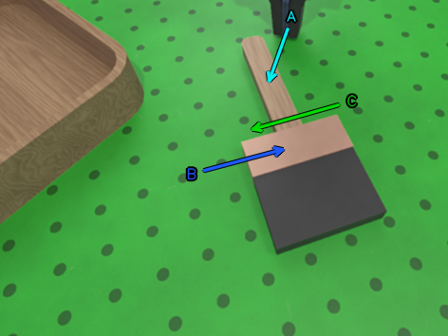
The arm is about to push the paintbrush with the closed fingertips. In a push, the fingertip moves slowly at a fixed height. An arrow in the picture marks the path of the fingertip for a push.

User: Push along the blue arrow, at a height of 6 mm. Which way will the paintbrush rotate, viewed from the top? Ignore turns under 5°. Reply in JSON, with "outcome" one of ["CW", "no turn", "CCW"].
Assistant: {"outcome": "no turn"}

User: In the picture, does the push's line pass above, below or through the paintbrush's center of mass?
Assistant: Through it

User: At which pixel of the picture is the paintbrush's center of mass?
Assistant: (294, 144)

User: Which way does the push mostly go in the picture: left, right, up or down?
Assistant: right

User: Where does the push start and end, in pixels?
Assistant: From (204, 170) to (282, 149)
